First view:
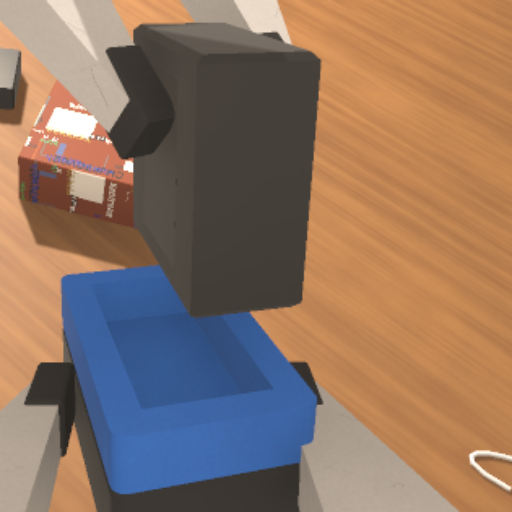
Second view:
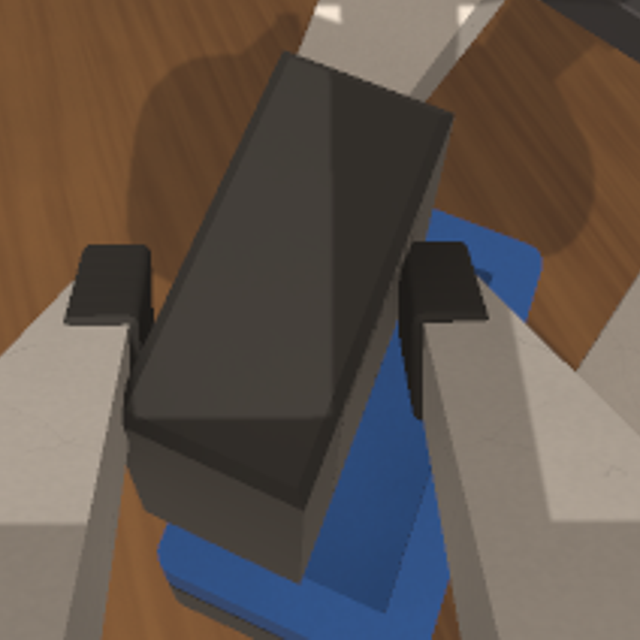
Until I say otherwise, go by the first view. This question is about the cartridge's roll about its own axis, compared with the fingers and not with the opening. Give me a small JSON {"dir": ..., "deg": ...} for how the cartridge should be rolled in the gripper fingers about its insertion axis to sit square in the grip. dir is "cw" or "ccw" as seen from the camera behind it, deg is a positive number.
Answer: {"dir": "ccw", "deg": 24}
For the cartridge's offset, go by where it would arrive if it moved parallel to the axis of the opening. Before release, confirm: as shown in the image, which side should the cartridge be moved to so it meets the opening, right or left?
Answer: Left
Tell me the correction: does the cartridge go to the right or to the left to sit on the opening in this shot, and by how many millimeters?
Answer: To the left, 6.5 millimeters
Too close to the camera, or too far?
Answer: Too far.
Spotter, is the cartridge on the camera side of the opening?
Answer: No
